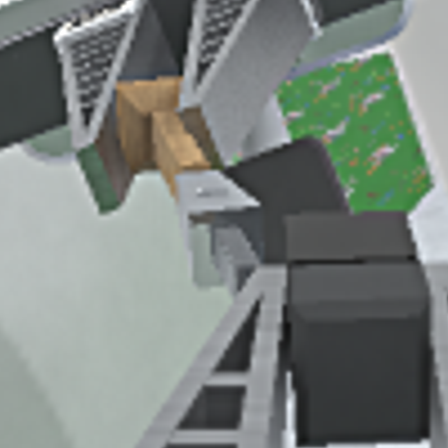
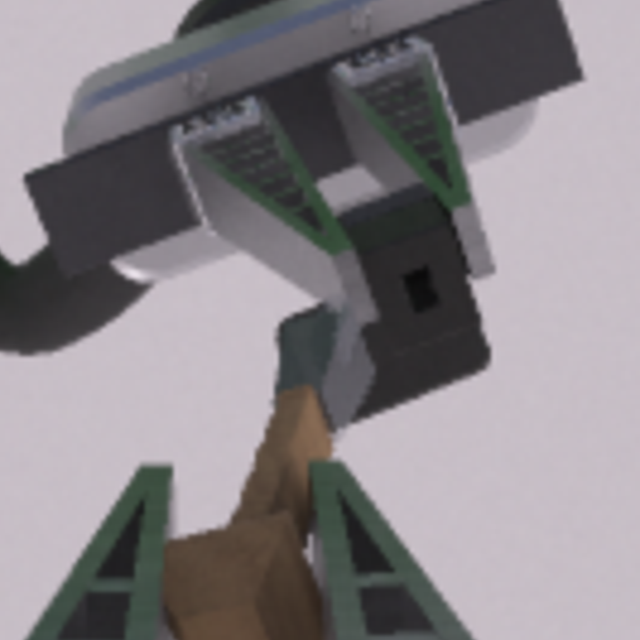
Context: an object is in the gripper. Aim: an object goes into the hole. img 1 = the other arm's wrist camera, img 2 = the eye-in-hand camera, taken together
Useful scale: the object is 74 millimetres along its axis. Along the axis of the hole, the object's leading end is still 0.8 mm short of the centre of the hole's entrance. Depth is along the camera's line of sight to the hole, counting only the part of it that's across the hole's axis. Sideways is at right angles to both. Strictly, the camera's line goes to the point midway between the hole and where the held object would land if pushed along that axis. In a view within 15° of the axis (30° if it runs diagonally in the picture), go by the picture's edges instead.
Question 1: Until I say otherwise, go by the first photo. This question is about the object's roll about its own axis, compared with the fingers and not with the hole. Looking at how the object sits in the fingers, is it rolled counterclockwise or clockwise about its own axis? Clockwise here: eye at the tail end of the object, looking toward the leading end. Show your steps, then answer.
Across its leading end, its midline runs from [236, 288] to [262, 284]
Square in the fingers, that would run from [237, 291] to [261, 281]
So it's rolled about 19° counterclockwise
Answer: Counterclockwise

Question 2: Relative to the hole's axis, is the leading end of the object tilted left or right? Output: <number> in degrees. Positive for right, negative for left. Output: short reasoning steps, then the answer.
Leading end at [249, 286]
50 mm back along its center line: [177, 158]
If it were straight, that would be at [251, 147]
The difference has a component of 74.5 px left
At about 7.49 px/mm, that's 74.5 / 7.49 = 9.9 mm
Its tail end leans asin(9.9 / 50) = 11° that way, so its leading end points right
Answer: 11

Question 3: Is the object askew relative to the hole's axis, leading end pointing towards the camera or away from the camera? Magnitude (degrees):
1 degree towards
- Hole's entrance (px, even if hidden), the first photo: [346, 275]
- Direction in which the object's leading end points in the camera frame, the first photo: [0.24, 0.23, -0.94]
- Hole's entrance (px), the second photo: [421, 290]
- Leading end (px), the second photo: [342, 311]
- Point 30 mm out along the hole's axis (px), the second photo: [460, 372]
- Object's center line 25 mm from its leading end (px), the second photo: [315, 393]
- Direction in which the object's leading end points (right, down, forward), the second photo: [0.16, -0.31, 0.94]
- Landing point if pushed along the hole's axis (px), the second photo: [342, 310]
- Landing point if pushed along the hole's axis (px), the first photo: [249, 289]
